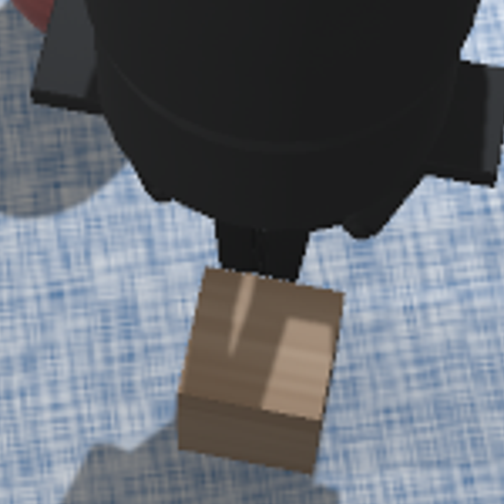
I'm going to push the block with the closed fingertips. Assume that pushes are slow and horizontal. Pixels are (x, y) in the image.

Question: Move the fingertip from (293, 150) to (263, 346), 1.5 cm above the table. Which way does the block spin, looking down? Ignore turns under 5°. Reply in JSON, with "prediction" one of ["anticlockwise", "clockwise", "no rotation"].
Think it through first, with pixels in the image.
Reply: In the image, it goes mostly down.
The center of mass is at (259, 372).
The push's line passes through the center of mass.
Pushing down, through the center of mass, slides it with almost no turn.
Answer: {"prediction": "no rotation"}
